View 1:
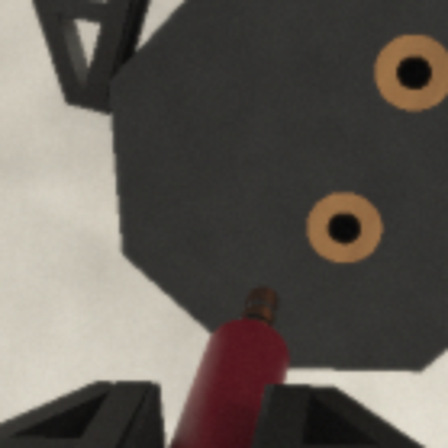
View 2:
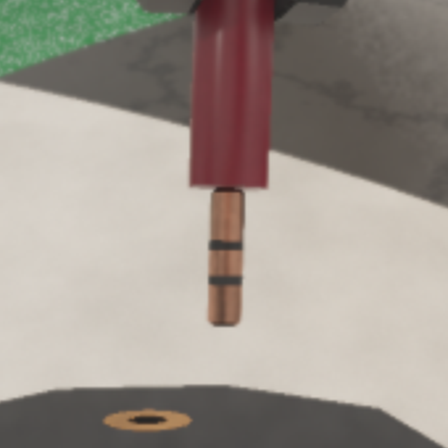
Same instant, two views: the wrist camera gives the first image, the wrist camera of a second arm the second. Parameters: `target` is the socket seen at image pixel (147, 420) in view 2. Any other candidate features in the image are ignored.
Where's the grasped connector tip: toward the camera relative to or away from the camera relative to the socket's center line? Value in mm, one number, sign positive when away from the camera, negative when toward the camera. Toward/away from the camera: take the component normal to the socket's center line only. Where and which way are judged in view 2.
6.4

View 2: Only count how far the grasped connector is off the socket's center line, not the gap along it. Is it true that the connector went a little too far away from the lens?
Yes

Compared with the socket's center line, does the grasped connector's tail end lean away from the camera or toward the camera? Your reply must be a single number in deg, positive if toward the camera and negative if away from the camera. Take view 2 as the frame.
0

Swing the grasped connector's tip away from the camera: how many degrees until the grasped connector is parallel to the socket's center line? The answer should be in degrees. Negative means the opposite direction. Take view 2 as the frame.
0

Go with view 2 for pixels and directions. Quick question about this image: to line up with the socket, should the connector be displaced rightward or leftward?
It should be displaced leftward.

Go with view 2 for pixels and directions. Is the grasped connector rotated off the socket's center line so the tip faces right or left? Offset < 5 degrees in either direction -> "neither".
neither
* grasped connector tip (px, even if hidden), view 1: (263, 299)
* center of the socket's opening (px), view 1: (344, 228)
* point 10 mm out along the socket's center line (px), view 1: (340, 259)
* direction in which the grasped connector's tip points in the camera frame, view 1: [0.06, -0.45, 0.89]
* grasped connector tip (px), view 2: (224, 325)
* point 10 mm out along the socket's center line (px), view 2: (147, 315)
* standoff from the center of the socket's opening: 8.4 mm
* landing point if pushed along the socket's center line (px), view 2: (222, 406)
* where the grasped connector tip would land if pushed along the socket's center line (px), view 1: (271, 271)
